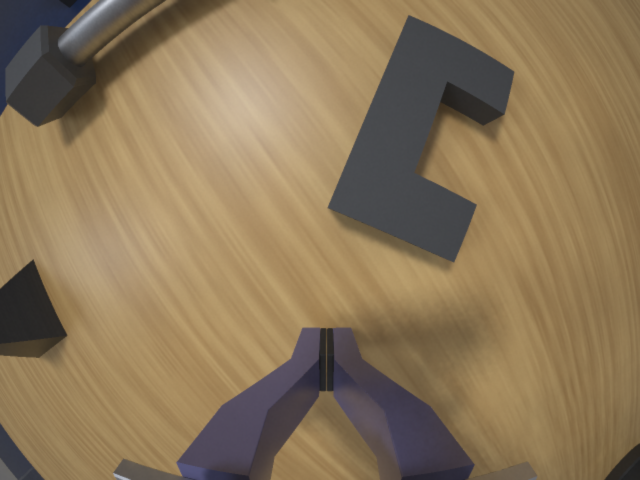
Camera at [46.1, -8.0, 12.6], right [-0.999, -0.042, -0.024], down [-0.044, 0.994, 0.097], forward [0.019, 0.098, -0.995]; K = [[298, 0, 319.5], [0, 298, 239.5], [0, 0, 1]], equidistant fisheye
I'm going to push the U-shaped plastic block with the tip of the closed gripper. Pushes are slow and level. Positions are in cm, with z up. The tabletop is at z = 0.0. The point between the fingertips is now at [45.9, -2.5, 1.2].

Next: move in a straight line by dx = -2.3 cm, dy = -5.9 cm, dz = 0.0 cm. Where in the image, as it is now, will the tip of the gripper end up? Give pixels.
[393, 202]

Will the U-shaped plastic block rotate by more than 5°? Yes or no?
No

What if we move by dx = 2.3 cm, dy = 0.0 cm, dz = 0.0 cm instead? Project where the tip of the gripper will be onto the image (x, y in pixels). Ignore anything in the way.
[272, 341]

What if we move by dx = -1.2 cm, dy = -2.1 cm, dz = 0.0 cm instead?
[360, 298]

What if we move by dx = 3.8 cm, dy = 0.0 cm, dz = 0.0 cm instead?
[236, 338]

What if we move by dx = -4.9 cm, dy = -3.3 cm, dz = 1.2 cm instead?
[461, 276]
